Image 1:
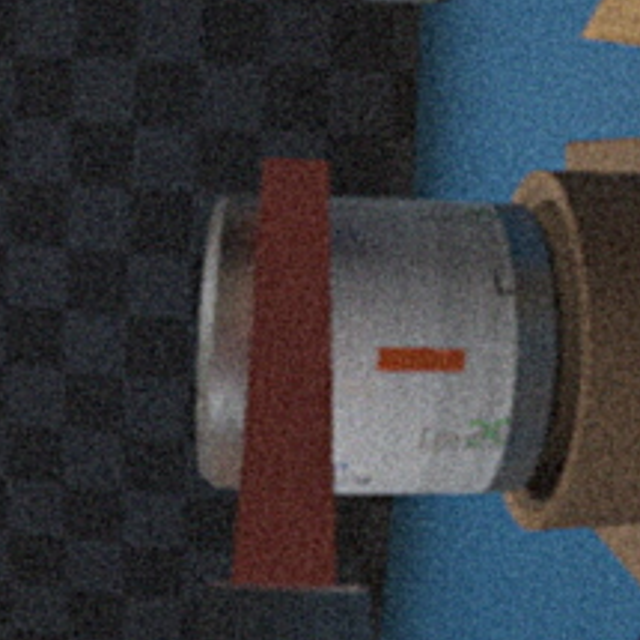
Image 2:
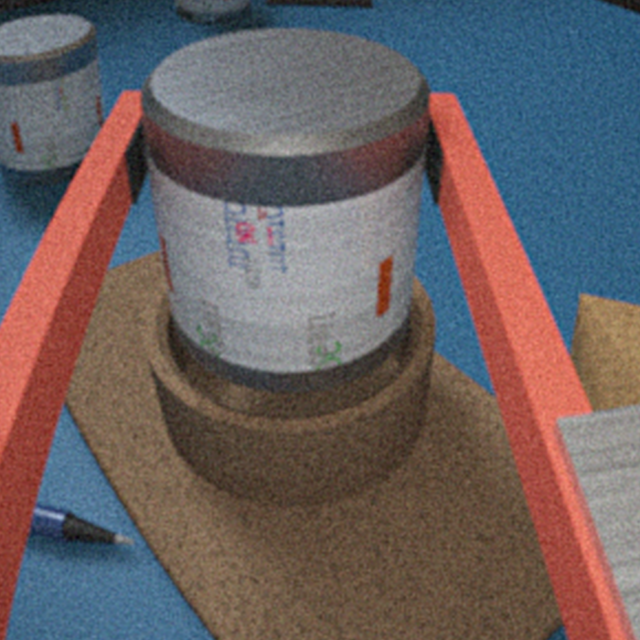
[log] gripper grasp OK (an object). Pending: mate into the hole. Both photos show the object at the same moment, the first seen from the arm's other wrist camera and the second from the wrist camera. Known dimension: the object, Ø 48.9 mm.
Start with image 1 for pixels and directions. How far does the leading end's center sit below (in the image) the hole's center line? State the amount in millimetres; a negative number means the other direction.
-0.5
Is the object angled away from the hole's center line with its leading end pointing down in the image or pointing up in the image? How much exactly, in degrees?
0°
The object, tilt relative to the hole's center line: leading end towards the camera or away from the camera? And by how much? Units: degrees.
0°
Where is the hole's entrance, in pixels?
[529, 350]
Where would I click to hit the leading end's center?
[523, 347]
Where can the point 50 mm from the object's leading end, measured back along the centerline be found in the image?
[226, 339]
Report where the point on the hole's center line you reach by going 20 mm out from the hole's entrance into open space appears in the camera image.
[414, 349]
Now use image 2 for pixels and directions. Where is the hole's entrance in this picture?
[288, 314]
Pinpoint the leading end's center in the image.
[291, 310]
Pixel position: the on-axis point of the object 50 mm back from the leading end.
[285, 87]
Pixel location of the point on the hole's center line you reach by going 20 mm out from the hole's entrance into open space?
[285, 237]
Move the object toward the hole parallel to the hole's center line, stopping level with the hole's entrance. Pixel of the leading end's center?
[291, 314]
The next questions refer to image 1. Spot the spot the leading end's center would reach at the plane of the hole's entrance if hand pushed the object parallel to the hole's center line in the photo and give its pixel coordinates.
[530, 347]
